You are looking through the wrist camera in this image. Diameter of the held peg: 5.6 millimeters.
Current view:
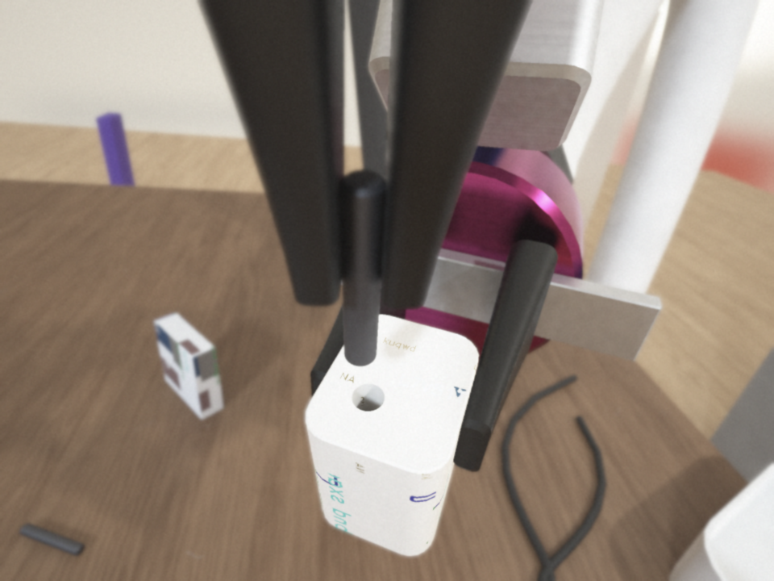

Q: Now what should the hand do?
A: Tilt the held peg's back end 4° farther from the camera, pivoting on its tip. Move the held peg 1.2 mm right and 0.6 mm closer to the camera. Then slide it straight in.

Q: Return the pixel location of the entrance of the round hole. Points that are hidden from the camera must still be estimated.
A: [368, 397]

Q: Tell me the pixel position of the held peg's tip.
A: [360, 355]

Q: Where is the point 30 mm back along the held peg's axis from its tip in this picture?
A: [362, 209]

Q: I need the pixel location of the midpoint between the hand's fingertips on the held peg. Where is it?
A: [361, 276]

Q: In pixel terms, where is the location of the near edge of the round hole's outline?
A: [368, 411]

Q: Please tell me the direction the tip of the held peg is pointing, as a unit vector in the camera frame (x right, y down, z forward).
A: [-0.05, 0.70, 0.71]

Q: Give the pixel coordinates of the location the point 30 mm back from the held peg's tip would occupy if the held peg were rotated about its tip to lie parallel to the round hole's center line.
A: [354, 199]

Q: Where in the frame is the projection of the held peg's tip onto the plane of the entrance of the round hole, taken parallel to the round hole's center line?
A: [361, 394]
